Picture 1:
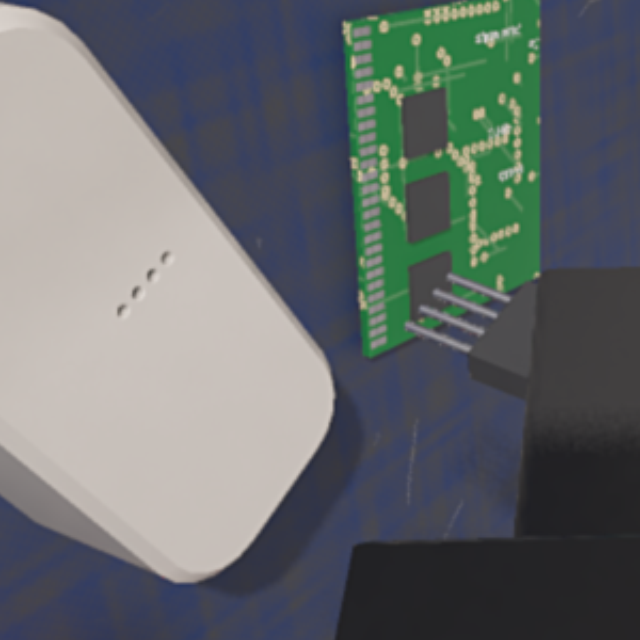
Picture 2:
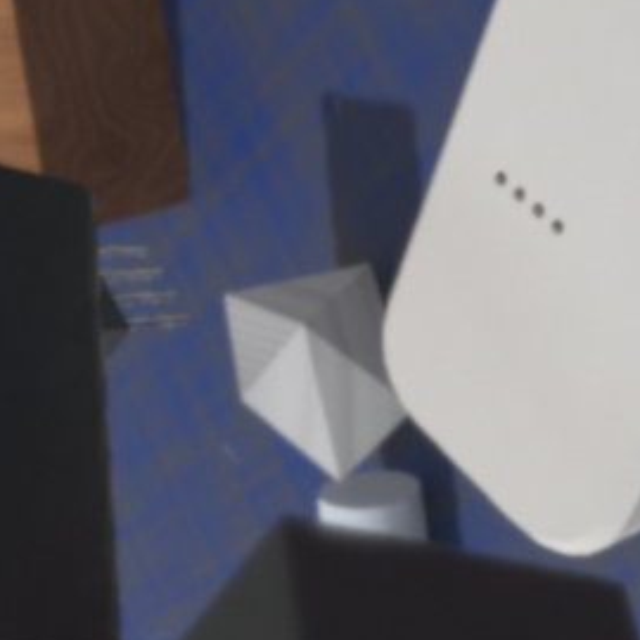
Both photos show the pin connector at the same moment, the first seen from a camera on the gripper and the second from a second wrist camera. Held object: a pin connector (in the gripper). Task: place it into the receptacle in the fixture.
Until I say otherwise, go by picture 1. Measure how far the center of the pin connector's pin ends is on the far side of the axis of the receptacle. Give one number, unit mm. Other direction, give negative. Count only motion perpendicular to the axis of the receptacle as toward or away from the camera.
0
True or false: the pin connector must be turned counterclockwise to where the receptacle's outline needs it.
True
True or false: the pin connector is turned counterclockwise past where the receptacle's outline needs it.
False
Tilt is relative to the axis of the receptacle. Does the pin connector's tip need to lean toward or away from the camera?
It needs to lean away from the camera.
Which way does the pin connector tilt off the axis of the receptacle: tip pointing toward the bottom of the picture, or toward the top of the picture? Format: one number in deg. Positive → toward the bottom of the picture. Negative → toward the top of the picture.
-5
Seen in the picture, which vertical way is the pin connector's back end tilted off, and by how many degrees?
Down, 5°
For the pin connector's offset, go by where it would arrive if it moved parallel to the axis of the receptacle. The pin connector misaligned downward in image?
No
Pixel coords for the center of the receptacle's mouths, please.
(145, 284)
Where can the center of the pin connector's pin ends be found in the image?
(428, 300)
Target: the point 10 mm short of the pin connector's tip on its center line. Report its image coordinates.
(518, 336)
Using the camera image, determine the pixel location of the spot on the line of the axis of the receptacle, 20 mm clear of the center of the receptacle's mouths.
(282, 325)
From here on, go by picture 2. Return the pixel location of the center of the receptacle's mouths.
(528, 201)
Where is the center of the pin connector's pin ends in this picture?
(164, 282)
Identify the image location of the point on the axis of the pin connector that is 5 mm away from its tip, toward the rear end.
(118, 286)
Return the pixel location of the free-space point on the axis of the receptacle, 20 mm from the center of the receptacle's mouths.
(363, 254)
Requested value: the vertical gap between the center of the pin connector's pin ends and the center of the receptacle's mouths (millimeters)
36 mm
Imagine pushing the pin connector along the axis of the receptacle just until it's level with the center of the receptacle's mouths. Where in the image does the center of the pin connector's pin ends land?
(476, 187)
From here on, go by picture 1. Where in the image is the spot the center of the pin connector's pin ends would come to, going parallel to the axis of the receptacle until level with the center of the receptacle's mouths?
(166, 228)
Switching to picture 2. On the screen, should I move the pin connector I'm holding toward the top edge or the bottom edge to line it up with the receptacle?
bottom
